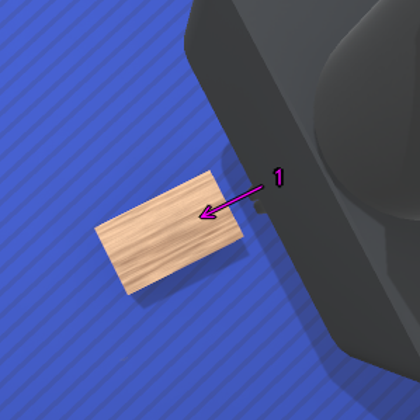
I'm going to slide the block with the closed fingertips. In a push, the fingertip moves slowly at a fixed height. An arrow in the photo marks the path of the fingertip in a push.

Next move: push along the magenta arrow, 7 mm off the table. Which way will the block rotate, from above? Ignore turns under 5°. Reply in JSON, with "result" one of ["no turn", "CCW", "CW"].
{"result": "no turn"}
